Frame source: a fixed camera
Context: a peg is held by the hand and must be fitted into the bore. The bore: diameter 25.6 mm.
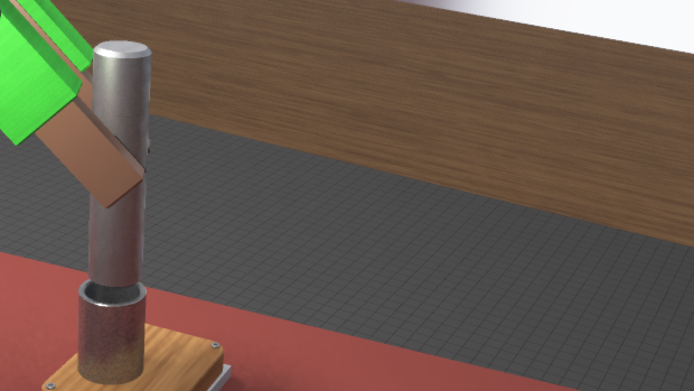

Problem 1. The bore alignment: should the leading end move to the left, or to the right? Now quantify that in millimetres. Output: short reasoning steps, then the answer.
Leading end at (115, 279), bore at (112, 289)
Gap along the axis ≈ 3.9 mm
Pushed straight in, it lands at (115, 286)
Its miss has a component of 2.4 px to the right
Scale that way ≈ 2.16 px/mm
Offset = 2.4 / 2.16 = 1.1 mm
Answer: left, 1.1 mm
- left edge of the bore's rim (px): (84, 289)
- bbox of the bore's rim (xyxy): [84, 277, 140, 302]
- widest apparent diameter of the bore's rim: 55 px
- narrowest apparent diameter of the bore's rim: 25 px
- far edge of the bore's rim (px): (112, 277)
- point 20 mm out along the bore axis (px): (113, 250)
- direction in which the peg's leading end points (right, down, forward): [-0.07, 0.93, 0.36]
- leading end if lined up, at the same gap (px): (112, 282)
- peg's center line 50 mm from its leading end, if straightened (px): (117, 179)
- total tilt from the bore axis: 2°
